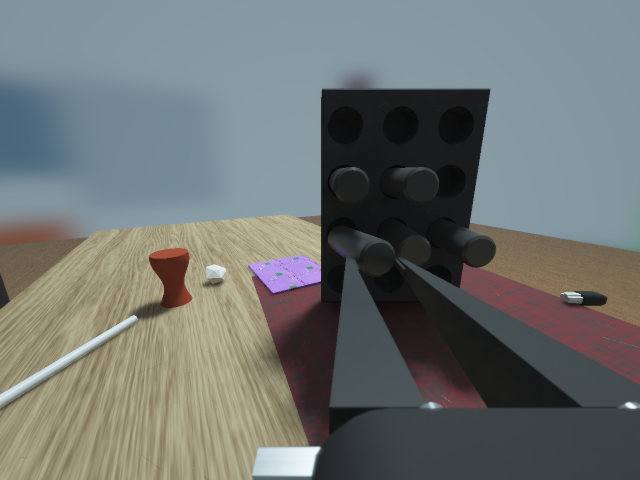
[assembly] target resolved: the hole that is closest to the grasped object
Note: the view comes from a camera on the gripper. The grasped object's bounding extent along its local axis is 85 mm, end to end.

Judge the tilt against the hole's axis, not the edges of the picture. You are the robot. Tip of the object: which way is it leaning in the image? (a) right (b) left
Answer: b
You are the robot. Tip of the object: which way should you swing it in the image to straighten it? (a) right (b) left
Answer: a
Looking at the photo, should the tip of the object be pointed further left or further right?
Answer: It should be pointed further right.
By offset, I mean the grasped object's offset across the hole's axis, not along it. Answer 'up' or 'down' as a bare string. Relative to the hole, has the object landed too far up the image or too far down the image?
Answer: down
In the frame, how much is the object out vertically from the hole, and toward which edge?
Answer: 4.6 mm, toward the bottom edge
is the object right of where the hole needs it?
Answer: no
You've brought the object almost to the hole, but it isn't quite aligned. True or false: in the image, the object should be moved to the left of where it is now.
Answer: False
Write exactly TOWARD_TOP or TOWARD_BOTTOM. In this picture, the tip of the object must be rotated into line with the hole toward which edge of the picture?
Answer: TOWARD_TOP
